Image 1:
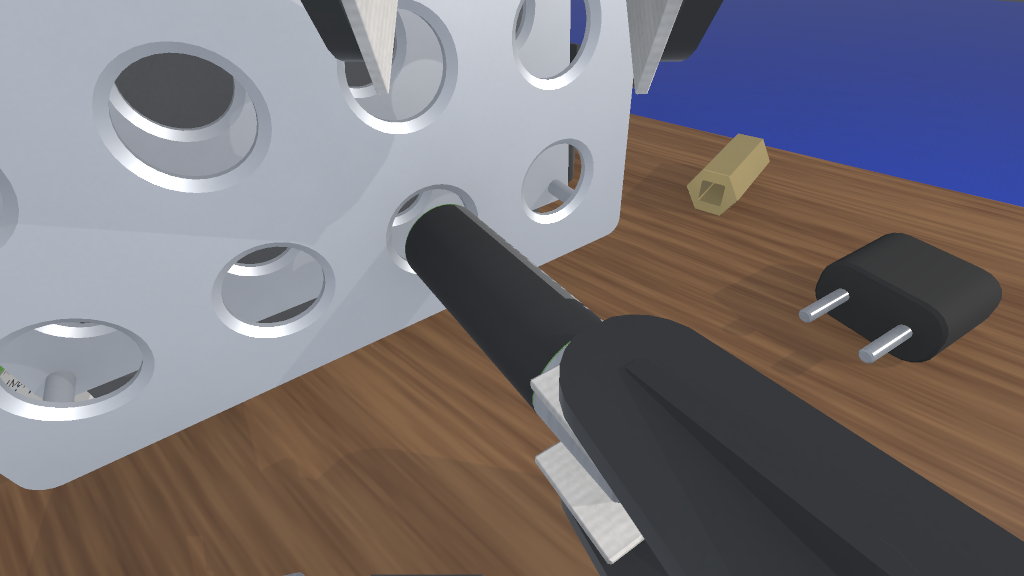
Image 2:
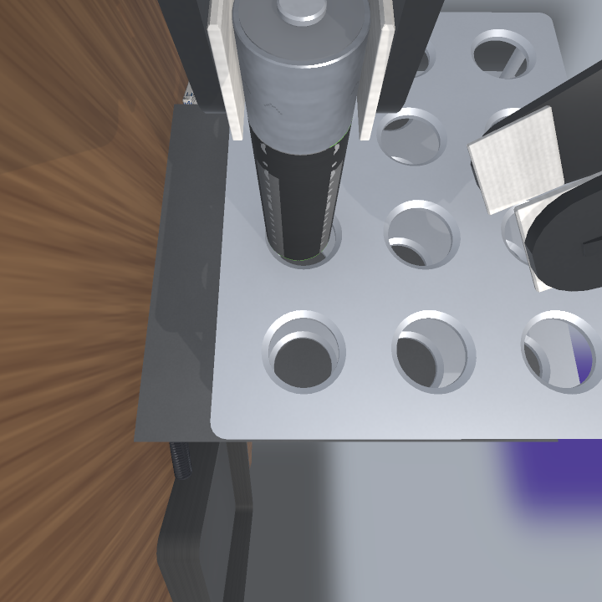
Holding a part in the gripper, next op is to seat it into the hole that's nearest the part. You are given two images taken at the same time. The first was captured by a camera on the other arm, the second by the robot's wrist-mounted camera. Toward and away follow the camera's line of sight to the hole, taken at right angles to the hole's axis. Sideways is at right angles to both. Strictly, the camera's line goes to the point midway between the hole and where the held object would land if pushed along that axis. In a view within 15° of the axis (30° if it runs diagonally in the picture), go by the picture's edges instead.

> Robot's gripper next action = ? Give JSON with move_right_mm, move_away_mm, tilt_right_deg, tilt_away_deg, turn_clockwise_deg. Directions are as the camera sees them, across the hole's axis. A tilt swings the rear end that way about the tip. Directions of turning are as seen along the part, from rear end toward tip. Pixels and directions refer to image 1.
{"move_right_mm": 0.2, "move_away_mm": -1.6, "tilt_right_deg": -2, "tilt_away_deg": 0, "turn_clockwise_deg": 0}
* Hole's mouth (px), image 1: (434, 231)
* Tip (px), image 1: (442, 241)
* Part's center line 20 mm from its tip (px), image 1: (489, 286)
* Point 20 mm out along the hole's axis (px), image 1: (477, 277)
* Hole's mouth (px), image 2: (303, 233)
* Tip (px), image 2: (298, 231)
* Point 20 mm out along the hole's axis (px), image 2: (304, 195)
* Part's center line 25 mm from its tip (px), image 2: (299, 182)
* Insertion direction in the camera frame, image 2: [0.00, 0.30, 0.95]
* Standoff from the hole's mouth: 2 mm
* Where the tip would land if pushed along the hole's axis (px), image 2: (298, 235)
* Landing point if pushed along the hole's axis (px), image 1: (437, 236)
